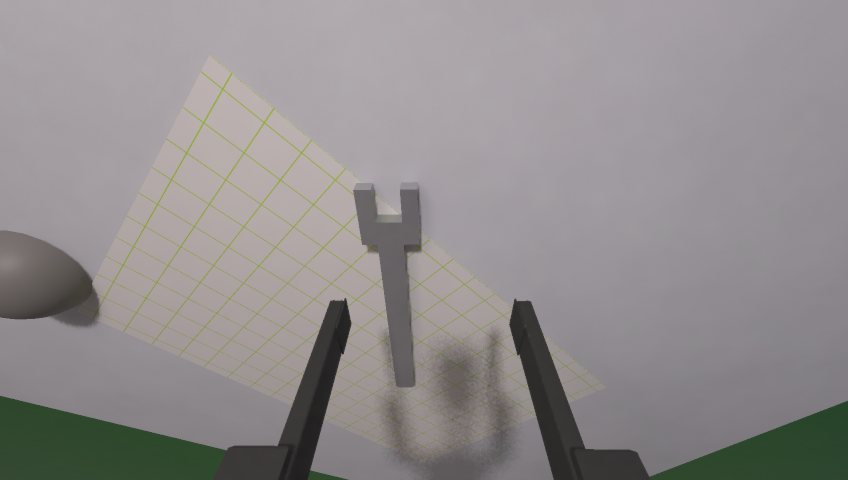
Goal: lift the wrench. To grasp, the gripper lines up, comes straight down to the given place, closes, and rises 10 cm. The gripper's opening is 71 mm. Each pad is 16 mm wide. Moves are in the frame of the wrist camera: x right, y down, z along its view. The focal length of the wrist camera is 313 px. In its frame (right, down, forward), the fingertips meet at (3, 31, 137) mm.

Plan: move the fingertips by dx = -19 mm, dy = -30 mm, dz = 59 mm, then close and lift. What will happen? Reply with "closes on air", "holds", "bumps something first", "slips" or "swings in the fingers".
holds

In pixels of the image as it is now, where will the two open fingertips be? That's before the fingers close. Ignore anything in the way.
(342, 242) and (455, 242)

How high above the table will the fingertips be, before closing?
3 mm
